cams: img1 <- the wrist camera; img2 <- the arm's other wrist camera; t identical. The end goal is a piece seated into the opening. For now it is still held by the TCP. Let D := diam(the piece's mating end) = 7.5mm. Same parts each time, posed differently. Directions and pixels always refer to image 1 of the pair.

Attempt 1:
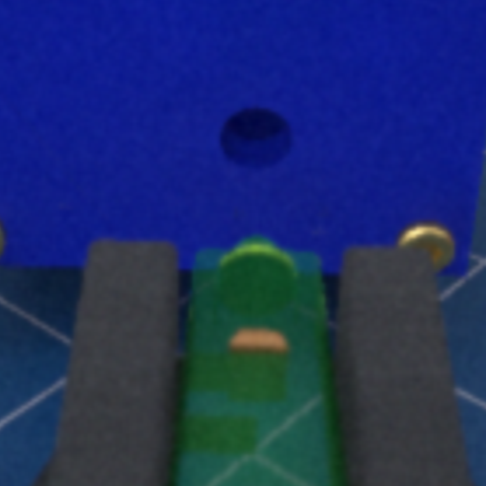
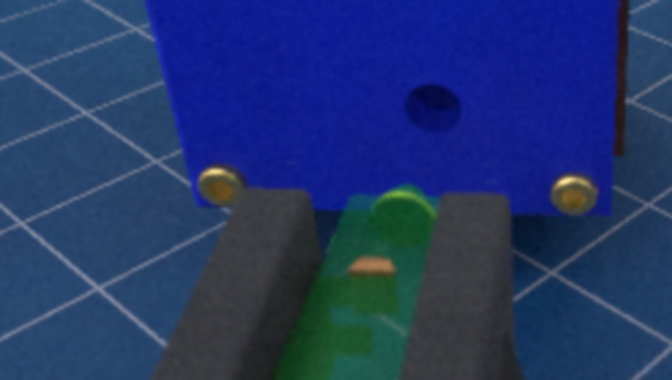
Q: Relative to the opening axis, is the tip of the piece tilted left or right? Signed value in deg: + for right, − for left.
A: 0

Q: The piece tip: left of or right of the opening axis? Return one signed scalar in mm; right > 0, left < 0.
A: 0.0

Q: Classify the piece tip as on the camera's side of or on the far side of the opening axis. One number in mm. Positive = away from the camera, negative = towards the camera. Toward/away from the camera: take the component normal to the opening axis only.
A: 0.0

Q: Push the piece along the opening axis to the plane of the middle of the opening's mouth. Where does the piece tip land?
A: [256, 139]

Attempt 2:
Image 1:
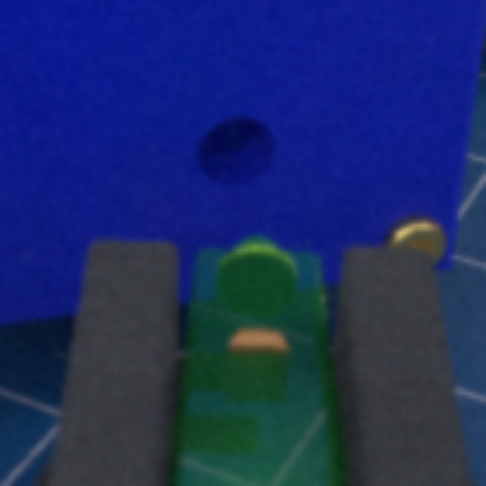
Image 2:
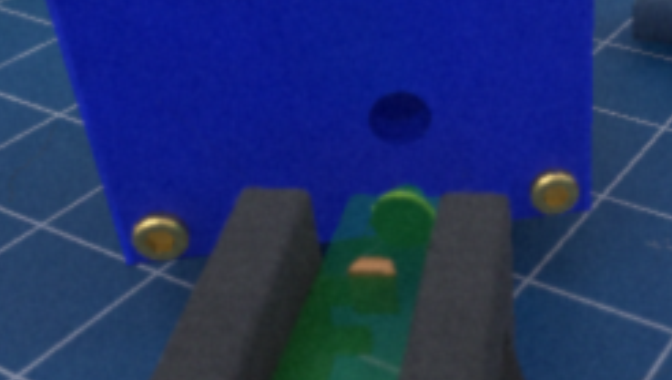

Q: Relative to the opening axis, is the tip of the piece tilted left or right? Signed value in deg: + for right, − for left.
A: 13

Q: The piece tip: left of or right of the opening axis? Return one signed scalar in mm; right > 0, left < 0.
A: -2.0

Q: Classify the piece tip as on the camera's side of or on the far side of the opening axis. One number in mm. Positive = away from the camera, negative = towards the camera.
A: 5.2

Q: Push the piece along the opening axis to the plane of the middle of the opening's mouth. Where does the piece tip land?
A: [234, 200]
